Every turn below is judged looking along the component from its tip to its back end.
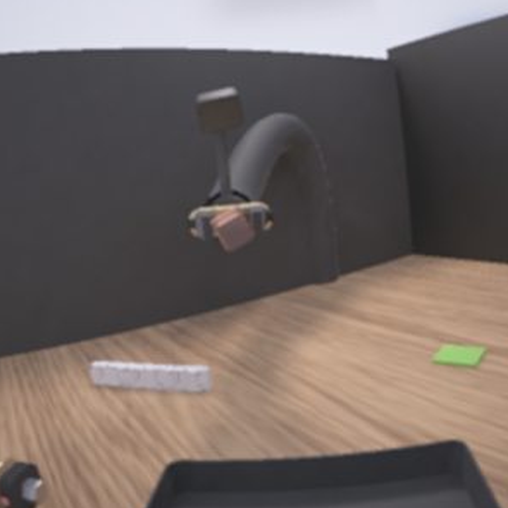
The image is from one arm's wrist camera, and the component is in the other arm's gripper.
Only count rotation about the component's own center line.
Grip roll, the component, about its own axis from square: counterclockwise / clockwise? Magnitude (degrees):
counterclockwise, 25°
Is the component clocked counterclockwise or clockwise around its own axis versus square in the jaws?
counterclockwise
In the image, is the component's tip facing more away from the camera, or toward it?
toward
